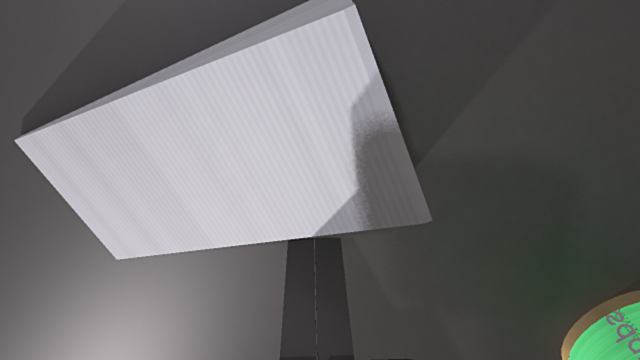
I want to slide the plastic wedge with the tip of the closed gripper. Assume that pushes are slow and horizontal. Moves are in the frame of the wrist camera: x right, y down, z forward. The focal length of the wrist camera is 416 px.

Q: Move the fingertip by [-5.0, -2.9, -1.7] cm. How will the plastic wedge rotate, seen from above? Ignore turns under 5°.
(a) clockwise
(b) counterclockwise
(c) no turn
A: a

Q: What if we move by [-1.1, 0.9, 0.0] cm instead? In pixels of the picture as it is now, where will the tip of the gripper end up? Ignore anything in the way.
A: [278, 291]

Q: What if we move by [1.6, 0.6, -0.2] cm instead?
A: [367, 283]

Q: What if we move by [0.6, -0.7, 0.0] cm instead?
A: [333, 238]

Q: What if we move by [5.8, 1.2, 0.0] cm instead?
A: [505, 301]
